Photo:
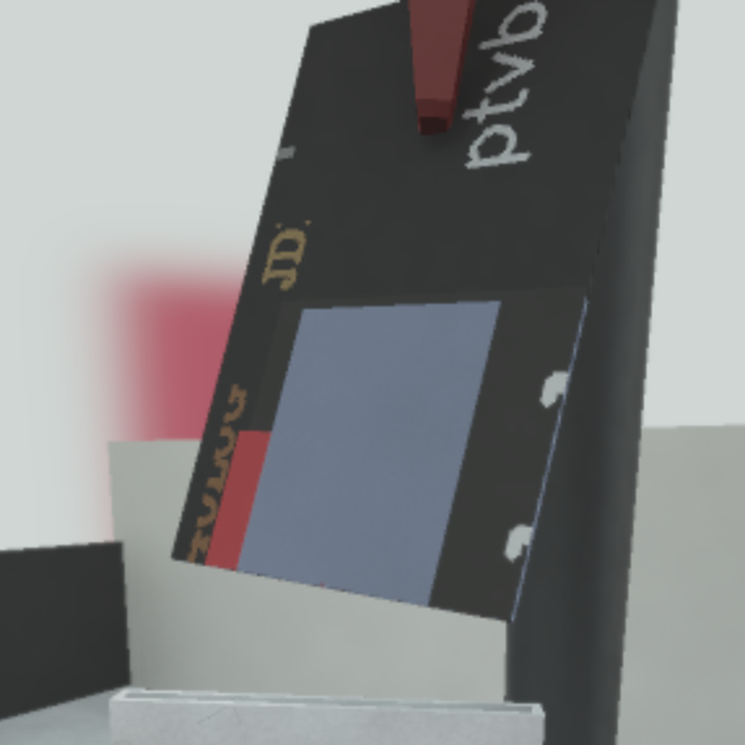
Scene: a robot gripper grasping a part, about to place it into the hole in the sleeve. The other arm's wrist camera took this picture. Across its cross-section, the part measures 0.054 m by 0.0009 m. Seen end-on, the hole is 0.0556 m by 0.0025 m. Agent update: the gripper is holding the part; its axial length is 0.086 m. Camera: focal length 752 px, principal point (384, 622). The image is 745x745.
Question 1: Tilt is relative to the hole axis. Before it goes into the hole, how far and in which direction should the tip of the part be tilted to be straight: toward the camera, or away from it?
15° away from the camera
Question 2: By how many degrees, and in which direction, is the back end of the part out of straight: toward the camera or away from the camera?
15°, away from the camera
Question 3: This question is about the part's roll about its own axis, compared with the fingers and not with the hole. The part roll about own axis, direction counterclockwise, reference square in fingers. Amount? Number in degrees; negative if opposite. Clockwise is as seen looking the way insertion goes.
-27
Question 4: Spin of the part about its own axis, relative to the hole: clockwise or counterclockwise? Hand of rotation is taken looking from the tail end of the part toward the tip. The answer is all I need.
Clockwise
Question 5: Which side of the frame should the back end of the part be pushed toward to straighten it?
Left
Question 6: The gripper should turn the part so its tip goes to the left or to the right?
So the tip goes to the right.
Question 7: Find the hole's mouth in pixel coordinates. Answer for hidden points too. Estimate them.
(324, 701)
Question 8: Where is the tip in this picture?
(318, 586)
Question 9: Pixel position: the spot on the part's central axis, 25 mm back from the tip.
(364, 404)
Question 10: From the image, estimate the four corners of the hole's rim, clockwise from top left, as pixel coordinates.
(121, 697), (129, 691), (532, 706), (533, 712)
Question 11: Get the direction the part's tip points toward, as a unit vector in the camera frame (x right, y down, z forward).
[-0.24, 0.97, -0.06]
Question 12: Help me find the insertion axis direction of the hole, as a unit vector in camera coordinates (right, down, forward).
[-0.01, 0.98, 0.21]
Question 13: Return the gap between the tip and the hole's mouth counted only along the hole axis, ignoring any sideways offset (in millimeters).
15.7
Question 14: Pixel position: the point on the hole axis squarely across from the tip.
(323, 587)
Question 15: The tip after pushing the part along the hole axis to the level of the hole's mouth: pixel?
(320, 701)
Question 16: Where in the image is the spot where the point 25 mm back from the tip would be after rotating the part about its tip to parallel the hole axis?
(316, 387)
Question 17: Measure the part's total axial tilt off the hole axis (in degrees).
21
